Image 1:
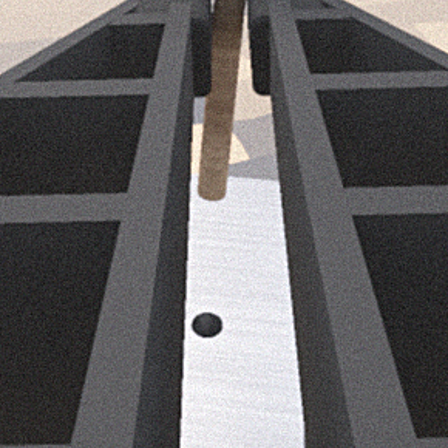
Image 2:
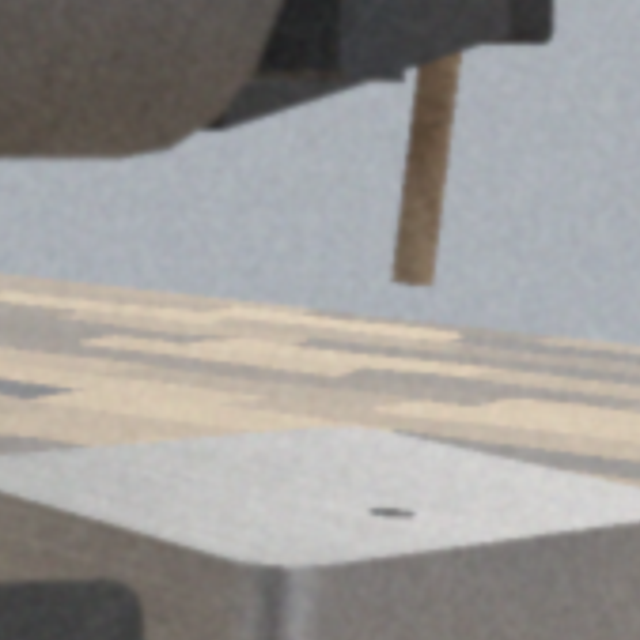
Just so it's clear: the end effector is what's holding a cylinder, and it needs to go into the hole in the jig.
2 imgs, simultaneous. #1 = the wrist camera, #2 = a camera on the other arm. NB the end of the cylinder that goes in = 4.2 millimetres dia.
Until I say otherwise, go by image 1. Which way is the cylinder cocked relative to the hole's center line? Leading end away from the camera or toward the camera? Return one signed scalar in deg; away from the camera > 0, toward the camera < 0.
0
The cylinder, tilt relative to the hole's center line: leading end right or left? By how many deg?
Left, 4 deg
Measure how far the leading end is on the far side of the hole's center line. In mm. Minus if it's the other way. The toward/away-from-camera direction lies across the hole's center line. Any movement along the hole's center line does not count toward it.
0.4
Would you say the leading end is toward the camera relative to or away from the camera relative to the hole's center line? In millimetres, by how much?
Away, 0.4 mm
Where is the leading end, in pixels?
[211, 191]
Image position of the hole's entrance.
[207, 324]
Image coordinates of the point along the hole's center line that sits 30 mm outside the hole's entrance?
[210, 149]
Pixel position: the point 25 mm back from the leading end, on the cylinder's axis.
[227, 29]
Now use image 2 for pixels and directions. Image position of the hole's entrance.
[391, 512]
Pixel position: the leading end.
[412, 282]
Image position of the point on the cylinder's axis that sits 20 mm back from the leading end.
[437, 78]
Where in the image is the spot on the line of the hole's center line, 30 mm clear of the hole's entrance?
[412, 209]
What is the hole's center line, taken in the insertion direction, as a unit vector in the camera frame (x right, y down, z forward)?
[-0.07, 0.99, 0.12]
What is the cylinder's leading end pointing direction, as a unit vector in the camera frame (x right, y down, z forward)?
[-0.12, 0.98, 0.16]
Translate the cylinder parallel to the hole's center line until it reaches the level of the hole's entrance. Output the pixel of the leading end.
[396, 512]
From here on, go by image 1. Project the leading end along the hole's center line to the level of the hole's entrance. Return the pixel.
[209, 322]
